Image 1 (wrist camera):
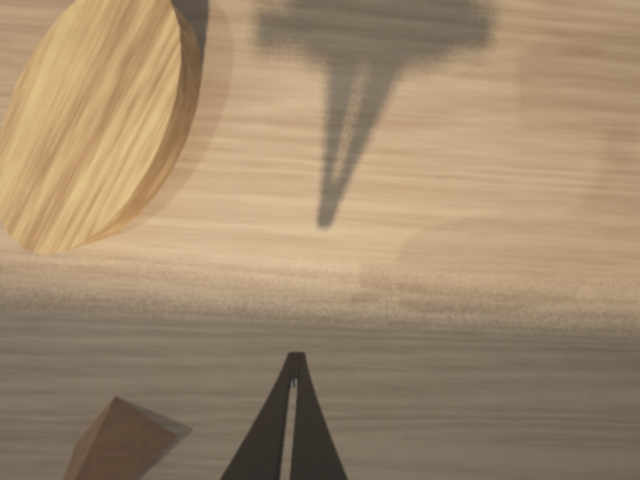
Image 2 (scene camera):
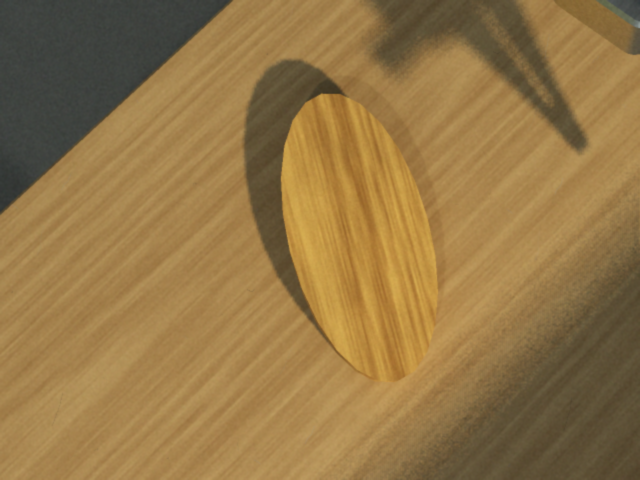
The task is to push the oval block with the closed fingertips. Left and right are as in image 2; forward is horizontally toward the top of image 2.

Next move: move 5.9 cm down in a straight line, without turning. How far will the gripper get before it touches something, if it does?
About 5.5 cm
